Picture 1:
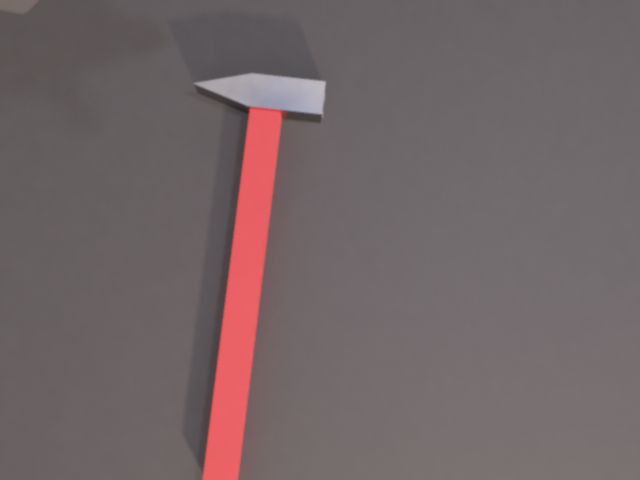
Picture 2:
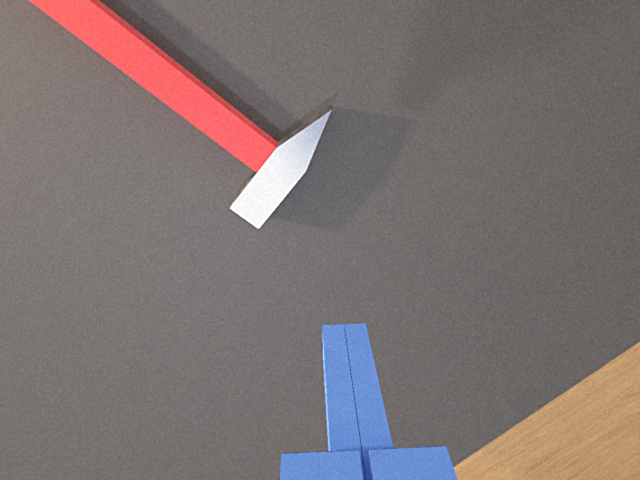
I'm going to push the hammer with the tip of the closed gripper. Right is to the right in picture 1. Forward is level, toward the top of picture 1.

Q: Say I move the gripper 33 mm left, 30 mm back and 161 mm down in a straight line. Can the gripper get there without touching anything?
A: No
